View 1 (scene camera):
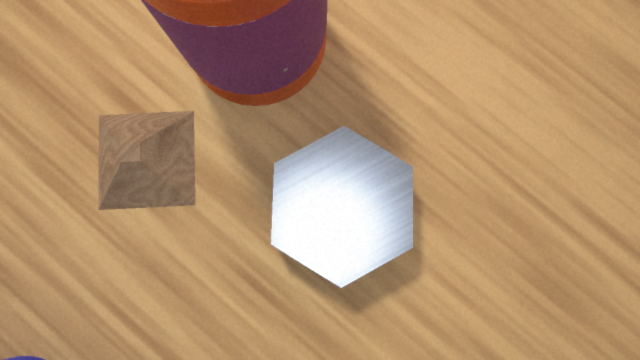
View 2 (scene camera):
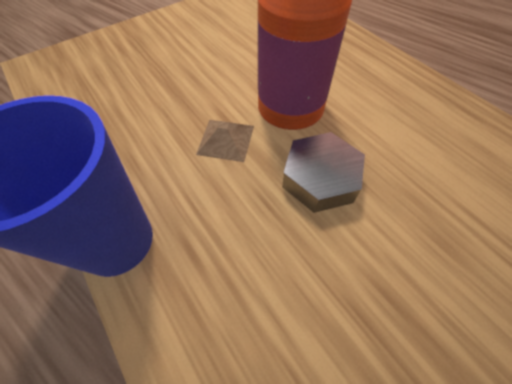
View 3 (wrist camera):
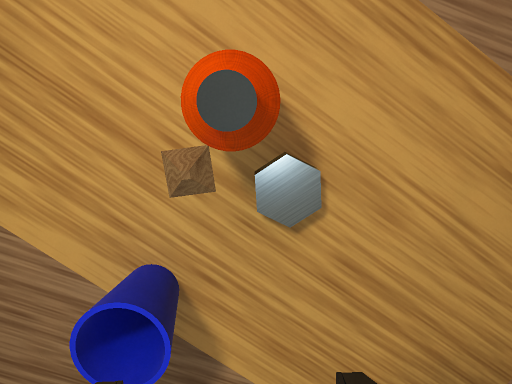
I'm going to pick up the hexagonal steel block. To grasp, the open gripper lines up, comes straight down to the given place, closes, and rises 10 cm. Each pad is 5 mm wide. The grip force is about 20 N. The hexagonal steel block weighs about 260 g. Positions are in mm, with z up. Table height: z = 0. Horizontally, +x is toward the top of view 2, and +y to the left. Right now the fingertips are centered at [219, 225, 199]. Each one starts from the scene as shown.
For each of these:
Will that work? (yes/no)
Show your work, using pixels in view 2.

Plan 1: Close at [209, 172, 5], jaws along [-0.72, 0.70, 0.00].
Open fingertips: [315, 234] and [374, 169]
Their height above the table: 5 mm
Way in: clear.
The fingers overlap it by 13 mm from their tips.
They only catch its edge, so the first finger pushes it aside.
Answer: no

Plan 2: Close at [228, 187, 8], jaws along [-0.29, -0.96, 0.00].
Open fingertips: [274, 162] and [372, 184]
Their height above the table: 8 mm
Way in: clear.
The fingers overlap it by 10 mm from their tips.
Width at the pads: 47 mm
Once gripped, the pads press on it head-on.
Weight: about 260 g
Center of mass: [322, 171], 1 mm horizontally from the middle of where it's gripped
The pads can hold that.
Answer: yes

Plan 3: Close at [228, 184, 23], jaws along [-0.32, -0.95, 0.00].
Open fingertips: [279, 146] and [384, 172]
Their height above the table: 23 mm
Way in: clear.
Between the pads: nothing. They close 5 mm short of it.
Answer: no

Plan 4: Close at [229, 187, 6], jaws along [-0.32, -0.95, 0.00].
Open fingertips: [274, 161] and [370, 186]
Their height above the table: 6 mm
Way in: clear.
The fingers overlap it by 11 mm from their tips.
Width at the pads: 47 mm
Once gripped, the pads press on it head-on.
Weight: about 260 g
Center of mass: [322, 171], 0 mm horizontally from the middle of where it's gripped
The pads can hold that.
Answer: yes

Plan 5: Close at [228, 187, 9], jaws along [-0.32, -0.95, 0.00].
Open fingertips: [274, 159] and [372, 185]
Their height above the table: 9 mm
Way in: clear.
The fingers overlap it by 8 mm from their tips.
Width at the pads: 47 mm
Once gripped, the pads press on it head-on.
Weight: about 260 g
Center of mass: [322, 171], 2 mm horizontally from the middle of where it's gripped
The pads can hold that.
Answer: yes

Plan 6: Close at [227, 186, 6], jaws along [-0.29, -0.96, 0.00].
Open fingertips: [274, 165] and [371, 188]
Their height above the table: 6 mm
Way in: clear.
The fingers overlap it by 12 mm from their tips.
Width at the pads: 47 mm
Once gripped, the pads press on it head-on.
Weight: about 260 g
Center of mass: [322, 171], 2 mm horizontally from the middle of where it's gripped
The pads can hold that.
Answer: yes
